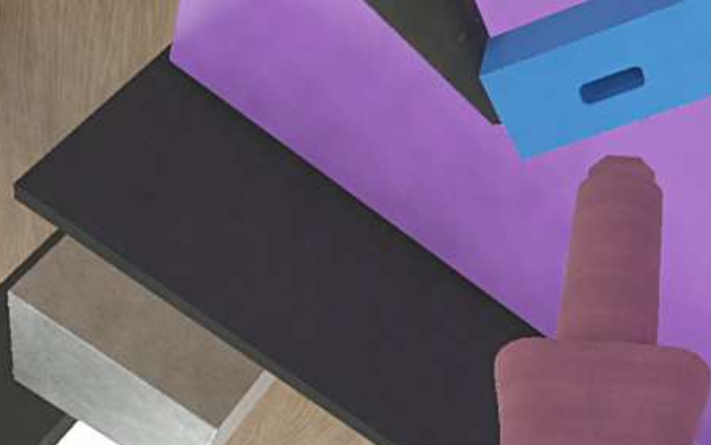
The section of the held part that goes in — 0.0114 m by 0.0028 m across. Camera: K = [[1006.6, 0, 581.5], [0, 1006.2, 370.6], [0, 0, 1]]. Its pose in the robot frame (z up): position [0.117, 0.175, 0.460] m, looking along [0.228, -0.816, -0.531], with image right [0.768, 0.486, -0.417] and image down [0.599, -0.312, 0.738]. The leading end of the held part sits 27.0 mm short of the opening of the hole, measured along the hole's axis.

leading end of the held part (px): (623, 159)
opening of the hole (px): (612, 86)
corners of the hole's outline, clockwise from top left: (576, 87), (640, 65), (647, 85), (585, 107)
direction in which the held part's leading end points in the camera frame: [0.08, -0.69, 0.72]
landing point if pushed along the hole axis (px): (624, 85)
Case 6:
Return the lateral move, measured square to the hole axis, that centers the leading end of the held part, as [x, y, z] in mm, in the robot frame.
[-1.6, -1.4, 0.9]
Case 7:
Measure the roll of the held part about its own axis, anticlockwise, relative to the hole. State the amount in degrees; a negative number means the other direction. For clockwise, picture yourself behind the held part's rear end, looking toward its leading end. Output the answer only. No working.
-23
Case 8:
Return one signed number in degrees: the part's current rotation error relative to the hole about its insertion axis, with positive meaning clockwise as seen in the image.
23
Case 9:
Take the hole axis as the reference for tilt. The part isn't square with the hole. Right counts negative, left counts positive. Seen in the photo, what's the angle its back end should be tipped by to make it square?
-2°
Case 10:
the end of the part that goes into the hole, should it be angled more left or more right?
left
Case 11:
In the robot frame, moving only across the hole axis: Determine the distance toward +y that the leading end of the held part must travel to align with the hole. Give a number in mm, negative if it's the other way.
-1.4
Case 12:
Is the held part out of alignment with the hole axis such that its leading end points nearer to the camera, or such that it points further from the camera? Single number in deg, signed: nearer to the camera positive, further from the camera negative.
0
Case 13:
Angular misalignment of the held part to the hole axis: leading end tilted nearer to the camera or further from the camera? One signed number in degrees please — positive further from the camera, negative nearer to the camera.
0
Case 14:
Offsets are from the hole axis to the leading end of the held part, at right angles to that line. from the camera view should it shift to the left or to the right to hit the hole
to the left
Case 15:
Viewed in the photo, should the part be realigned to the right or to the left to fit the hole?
Left
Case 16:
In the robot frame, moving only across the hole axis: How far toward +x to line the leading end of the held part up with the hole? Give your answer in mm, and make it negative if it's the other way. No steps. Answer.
-1.6
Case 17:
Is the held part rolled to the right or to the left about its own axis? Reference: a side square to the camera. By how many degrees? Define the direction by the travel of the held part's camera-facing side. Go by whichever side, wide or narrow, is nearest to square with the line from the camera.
left, 2 degrees
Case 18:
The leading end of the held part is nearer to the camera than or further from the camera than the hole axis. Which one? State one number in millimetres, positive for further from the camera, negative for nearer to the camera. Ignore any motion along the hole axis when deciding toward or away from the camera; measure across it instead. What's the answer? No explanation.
-0.4
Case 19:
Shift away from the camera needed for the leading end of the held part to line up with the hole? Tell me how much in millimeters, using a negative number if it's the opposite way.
0.4
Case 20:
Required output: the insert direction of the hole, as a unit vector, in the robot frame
[-0.21, -0.36, -0.91]
